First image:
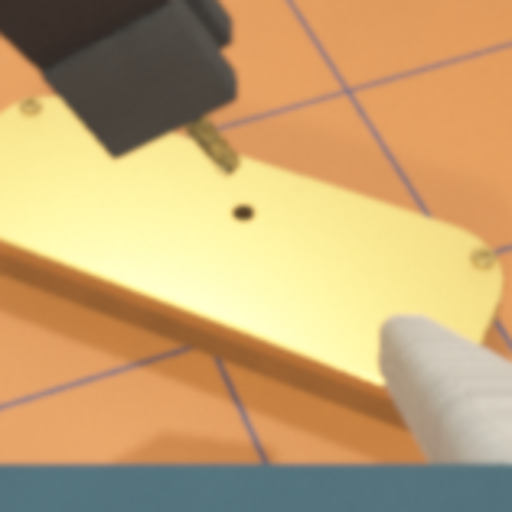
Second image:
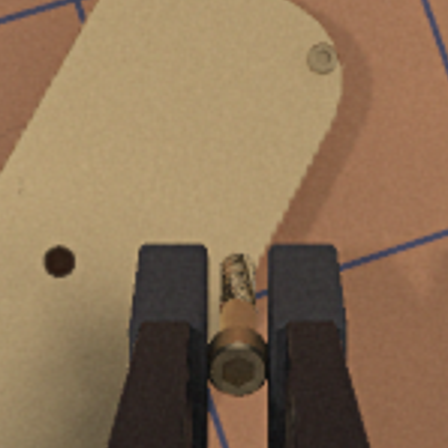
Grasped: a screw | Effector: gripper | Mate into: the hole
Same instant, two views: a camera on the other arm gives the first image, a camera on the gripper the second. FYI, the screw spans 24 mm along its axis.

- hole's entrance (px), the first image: (243, 213)
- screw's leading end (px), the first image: (230, 167)
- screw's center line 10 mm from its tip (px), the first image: (196, 123)
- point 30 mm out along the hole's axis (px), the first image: (243, 92)
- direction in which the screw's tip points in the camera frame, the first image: [0.55, 0.61, 0.57]
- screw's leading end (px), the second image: (238, 266)
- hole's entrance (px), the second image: (59, 261)
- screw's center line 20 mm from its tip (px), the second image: (238, 350)
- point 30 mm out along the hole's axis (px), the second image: (63, 241)
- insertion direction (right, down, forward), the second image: [-0.12, 0.13, 0.98]
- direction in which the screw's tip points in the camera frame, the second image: [0.00, -0.37, 0.93]
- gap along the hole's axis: 33.6 mm
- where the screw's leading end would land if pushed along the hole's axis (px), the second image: (207, 285)
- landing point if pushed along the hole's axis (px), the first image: (231, 301)

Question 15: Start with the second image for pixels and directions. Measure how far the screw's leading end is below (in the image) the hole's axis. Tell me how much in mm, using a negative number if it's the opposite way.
3.0

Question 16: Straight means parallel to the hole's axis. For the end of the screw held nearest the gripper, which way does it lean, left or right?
left

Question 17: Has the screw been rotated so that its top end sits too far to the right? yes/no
no

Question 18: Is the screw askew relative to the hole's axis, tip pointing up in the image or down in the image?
up

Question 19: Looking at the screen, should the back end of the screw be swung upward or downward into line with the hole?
upward
